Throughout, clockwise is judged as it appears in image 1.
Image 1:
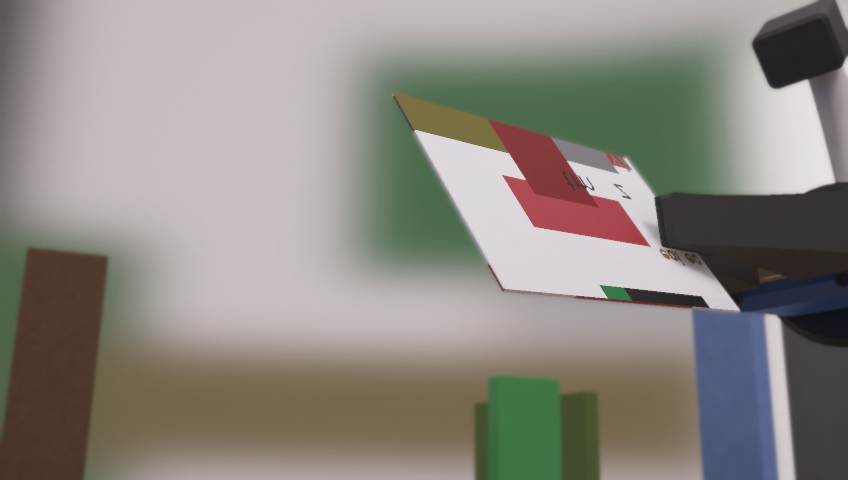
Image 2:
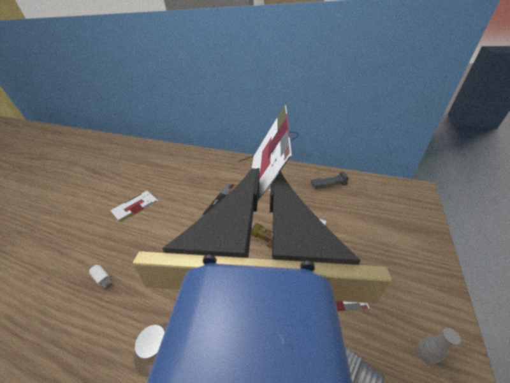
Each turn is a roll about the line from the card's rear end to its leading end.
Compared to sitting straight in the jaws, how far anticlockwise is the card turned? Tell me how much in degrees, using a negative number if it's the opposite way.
28

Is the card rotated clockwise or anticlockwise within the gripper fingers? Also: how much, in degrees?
Anticlockwise, 28 degrees
